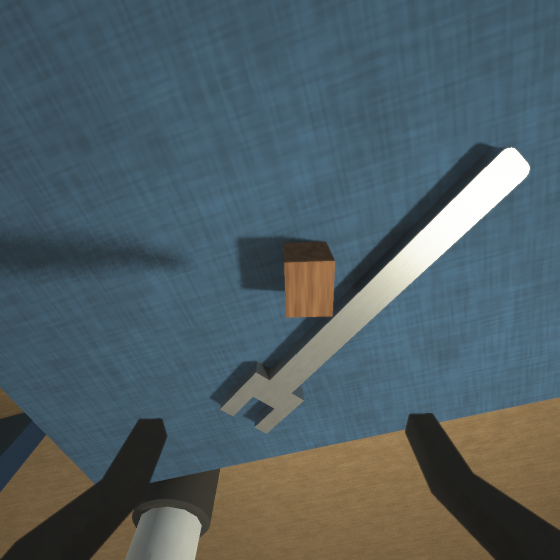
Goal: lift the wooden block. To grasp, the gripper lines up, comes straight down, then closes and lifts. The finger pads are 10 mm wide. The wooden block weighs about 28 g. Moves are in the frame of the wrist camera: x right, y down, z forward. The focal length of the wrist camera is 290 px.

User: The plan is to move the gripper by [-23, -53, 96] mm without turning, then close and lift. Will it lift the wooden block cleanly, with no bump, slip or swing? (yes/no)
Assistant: no

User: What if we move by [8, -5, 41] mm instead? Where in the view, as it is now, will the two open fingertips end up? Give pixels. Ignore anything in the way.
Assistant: [212, 377] and [386, 374]

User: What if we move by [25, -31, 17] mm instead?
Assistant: [239, 335] and [448, 331]
